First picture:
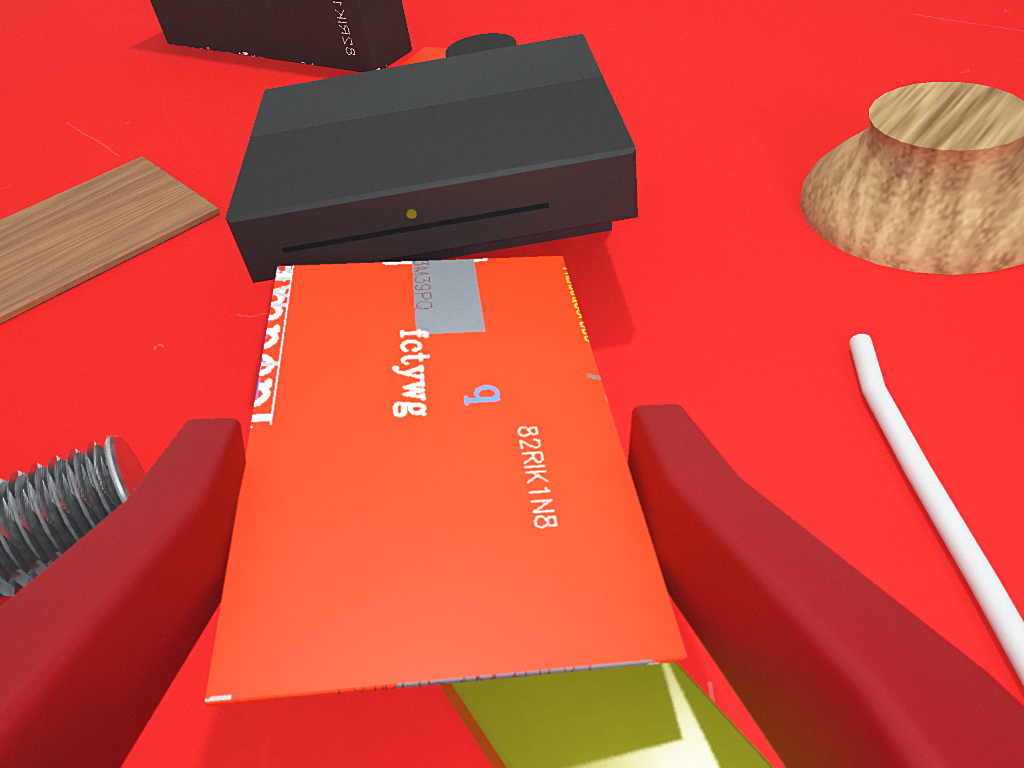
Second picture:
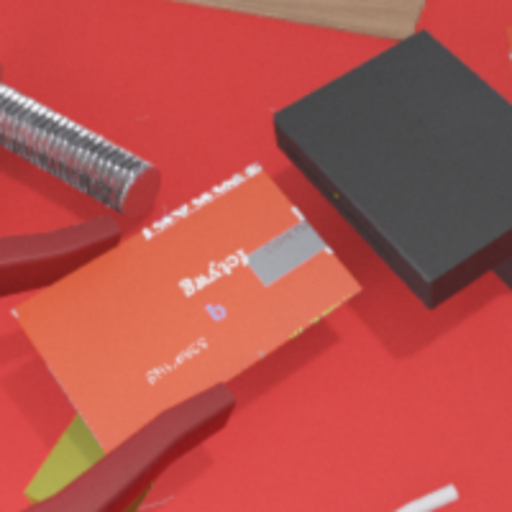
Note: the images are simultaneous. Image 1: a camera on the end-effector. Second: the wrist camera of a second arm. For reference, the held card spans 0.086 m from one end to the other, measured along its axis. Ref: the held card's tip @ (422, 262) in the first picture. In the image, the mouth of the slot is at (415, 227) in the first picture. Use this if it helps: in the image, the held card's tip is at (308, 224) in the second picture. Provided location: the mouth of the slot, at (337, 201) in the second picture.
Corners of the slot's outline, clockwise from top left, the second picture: (289, 149), (388, 255), (388, 257), (290, 152)

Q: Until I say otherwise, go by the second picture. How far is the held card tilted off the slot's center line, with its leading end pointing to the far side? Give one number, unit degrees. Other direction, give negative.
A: 1

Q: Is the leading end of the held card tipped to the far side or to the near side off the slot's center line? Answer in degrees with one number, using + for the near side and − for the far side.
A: -1
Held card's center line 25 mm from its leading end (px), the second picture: (241, 267)
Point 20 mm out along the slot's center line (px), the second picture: (284, 234)
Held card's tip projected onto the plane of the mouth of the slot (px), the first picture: (421, 229)

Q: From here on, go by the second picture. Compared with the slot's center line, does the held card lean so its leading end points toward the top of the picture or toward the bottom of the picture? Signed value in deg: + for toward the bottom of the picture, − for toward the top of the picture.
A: -1

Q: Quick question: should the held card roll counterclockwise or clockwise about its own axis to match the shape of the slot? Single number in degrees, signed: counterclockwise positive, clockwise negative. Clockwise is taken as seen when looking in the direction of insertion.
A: 10
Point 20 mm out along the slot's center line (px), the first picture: (416, 285)
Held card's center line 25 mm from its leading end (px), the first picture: (428, 343)

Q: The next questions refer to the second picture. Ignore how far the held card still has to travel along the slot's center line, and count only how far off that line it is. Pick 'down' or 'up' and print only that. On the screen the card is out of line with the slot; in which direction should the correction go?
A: up
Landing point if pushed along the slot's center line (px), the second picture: (339, 205)
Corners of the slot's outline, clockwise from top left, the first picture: (287, 247), (542, 203), (543, 208), (289, 252)
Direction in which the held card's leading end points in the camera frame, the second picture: [0.79, -0.50, 0.36]

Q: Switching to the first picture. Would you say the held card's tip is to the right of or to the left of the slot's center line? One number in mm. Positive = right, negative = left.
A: 1

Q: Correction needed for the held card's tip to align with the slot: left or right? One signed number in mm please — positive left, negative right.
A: 1

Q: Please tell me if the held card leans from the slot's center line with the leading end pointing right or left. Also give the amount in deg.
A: 1° left

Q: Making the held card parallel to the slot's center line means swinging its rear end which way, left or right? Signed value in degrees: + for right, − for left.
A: -1
